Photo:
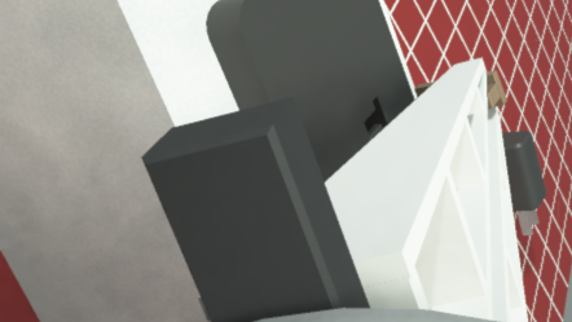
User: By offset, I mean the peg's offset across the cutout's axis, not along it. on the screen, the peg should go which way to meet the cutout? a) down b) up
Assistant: a

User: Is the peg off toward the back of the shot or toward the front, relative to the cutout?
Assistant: Toward the back

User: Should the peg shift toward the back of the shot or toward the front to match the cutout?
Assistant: Toward the front

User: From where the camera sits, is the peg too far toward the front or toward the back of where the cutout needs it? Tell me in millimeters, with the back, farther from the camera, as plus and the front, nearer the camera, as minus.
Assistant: +7.3 mm

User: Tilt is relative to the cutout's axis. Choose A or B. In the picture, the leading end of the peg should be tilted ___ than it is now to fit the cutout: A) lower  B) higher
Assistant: B

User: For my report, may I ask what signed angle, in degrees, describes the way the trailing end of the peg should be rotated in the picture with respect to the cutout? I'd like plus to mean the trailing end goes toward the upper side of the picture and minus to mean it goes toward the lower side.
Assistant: -3°
